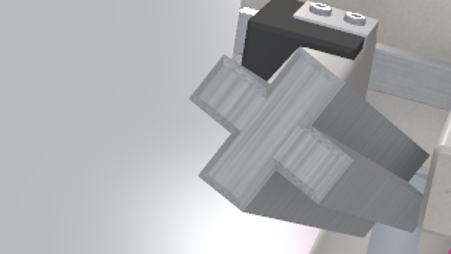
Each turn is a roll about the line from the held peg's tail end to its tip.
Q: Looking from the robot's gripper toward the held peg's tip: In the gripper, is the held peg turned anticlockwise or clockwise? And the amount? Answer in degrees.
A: anticlockwise, 25°
